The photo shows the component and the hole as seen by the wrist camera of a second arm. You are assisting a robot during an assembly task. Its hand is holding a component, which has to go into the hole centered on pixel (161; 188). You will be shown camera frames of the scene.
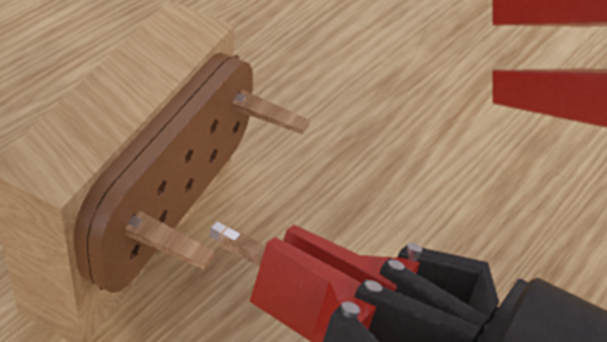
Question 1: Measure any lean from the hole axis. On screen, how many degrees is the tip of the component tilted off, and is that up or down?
2.9°, up

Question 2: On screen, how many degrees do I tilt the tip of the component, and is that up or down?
2.9°, down

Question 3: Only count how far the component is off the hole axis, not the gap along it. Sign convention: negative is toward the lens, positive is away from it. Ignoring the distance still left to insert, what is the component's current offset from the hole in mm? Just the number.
-4.4

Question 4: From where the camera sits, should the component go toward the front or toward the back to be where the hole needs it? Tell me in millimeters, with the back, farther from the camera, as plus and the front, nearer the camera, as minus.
+4.4 mm

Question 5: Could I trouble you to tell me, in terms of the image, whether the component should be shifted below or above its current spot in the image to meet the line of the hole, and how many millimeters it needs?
Above, 4.6 mm
